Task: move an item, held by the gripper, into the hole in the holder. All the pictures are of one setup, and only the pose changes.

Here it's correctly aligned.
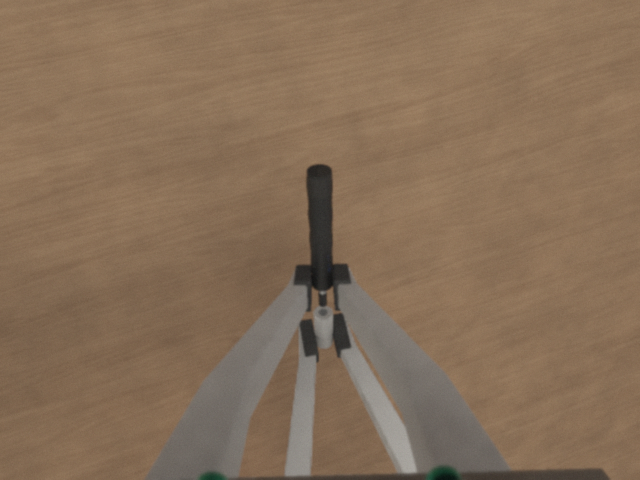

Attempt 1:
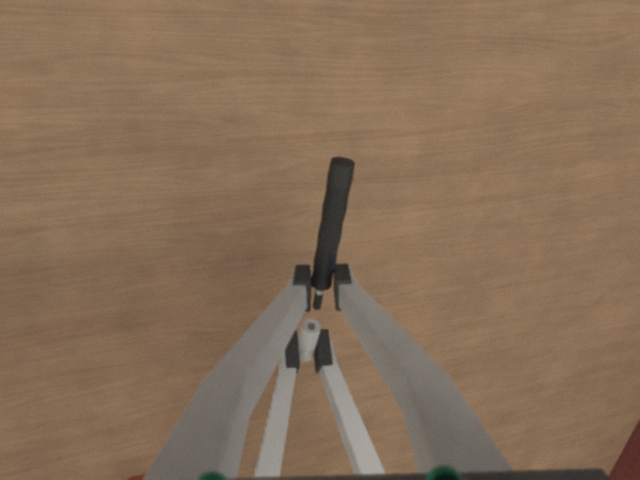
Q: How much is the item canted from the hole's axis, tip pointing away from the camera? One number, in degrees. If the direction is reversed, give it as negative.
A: -7
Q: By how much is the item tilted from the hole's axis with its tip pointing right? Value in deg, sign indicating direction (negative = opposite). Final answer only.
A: 4
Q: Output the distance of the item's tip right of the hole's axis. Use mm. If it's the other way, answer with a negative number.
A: 0.0

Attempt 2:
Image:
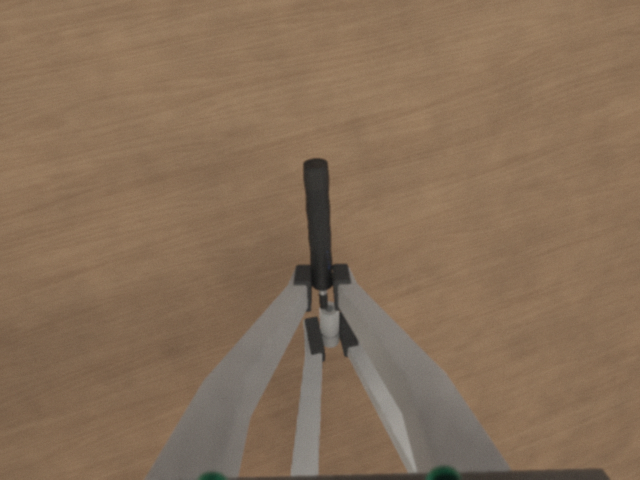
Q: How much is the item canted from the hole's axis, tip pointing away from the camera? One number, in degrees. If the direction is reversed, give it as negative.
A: -3
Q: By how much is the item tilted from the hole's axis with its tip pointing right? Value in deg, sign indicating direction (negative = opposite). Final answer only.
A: 1
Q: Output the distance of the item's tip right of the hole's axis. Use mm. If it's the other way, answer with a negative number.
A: -2.3
